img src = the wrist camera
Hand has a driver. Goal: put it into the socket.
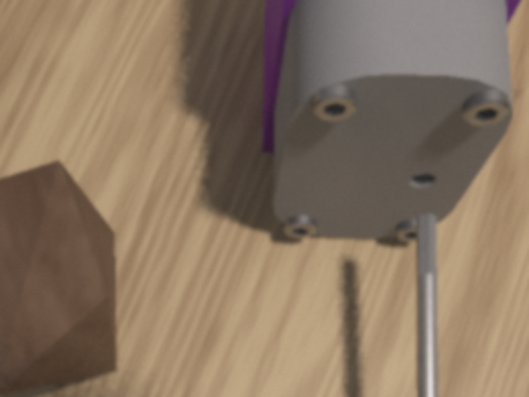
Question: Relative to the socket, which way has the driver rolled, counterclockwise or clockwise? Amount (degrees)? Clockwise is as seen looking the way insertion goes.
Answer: Hard to tell from this view: probably between 28° clockwise and 17° counterclockwise. I'd look again from closer, or from another side.
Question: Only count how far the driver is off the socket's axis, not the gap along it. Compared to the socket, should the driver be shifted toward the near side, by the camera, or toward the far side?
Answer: Toward the far side, 2.2 mm.
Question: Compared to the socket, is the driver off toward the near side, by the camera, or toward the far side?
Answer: Toward the near side, 2.2 mm.
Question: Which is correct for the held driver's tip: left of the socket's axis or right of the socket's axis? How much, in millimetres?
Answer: right, 0.3 mm
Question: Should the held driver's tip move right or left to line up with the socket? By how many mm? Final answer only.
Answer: left, 0.3 mm
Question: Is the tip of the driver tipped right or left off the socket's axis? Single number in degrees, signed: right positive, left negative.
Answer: 1
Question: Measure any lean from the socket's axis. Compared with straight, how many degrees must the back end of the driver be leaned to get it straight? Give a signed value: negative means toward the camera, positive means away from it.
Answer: -4°
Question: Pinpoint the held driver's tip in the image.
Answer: (426, 216)
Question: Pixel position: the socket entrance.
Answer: (423, 180)
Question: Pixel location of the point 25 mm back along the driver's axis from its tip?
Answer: (427, 371)
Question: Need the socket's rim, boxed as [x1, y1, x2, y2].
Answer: [410, 174, 435, 186]
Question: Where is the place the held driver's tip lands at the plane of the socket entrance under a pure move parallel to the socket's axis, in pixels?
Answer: (424, 173)
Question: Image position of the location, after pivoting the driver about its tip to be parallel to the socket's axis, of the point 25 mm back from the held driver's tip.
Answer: (431, 368)
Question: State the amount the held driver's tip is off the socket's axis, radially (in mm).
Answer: 2.2 mm
